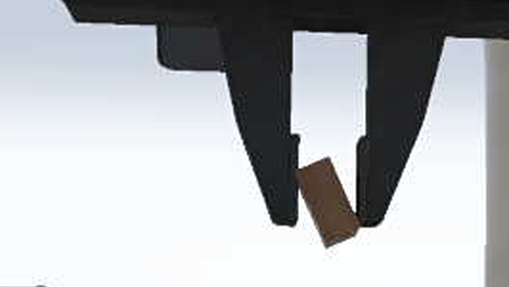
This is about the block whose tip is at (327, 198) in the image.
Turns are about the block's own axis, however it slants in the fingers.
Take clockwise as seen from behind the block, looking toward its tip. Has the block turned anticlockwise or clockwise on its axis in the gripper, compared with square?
clockwise

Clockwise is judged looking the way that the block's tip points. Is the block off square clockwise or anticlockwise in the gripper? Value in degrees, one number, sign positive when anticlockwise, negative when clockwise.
-25
